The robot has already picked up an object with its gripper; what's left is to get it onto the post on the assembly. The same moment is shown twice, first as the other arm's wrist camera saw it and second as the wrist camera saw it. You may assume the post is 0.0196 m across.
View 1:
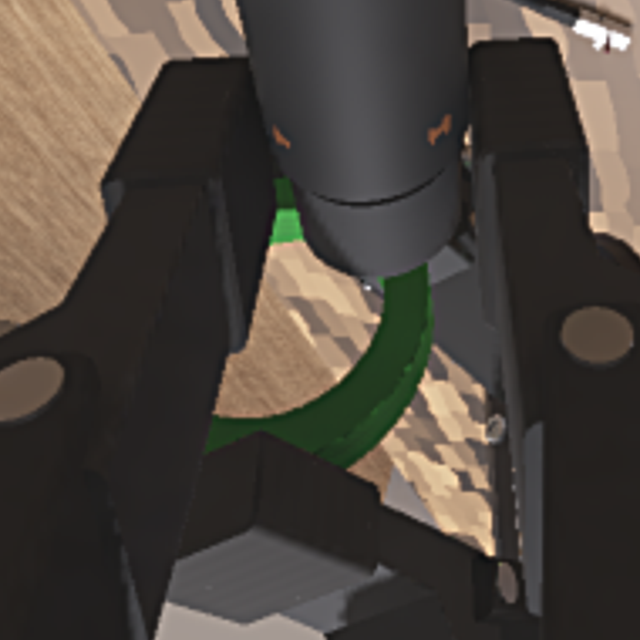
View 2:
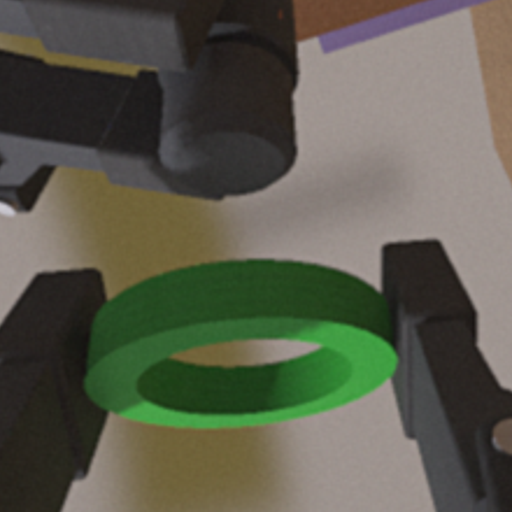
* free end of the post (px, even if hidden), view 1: (383,215)
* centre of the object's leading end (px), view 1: (272,303)
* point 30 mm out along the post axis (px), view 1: (399,343)
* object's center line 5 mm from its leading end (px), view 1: (278,323)
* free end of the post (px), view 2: (230,166)
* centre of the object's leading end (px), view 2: (247,328)
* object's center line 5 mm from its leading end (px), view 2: (247,361)
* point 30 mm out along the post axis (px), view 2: (229,374)
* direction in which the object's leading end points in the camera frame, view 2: [-0.13, -0.79, 0.60]
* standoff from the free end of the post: 18 mm
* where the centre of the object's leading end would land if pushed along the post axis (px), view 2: (245,224)
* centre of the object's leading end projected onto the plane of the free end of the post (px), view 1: (249,222)

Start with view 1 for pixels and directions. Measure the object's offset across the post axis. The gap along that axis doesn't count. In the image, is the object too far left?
Yes

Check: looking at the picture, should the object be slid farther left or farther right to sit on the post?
Farther right

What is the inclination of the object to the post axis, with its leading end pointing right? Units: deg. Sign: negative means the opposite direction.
-1

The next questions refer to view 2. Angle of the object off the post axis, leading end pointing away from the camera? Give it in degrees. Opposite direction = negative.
1

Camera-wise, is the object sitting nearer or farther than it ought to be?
farther
